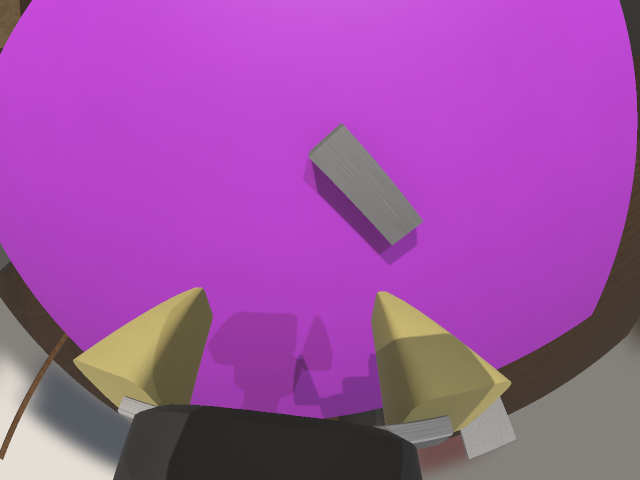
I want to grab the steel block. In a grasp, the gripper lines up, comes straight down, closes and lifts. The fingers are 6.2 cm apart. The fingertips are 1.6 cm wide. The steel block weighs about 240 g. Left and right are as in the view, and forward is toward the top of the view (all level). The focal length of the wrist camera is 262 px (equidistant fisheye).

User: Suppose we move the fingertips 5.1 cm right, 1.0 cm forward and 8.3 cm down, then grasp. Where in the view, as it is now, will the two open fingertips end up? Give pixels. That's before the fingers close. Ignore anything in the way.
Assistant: (332, 195) and (427, 199)

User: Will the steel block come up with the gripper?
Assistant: No.

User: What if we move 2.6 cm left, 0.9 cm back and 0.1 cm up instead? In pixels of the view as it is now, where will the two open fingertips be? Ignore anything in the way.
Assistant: (160, 315) and (301, 326)

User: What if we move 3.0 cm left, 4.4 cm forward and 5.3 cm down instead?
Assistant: (177, 159) and (297, 152)
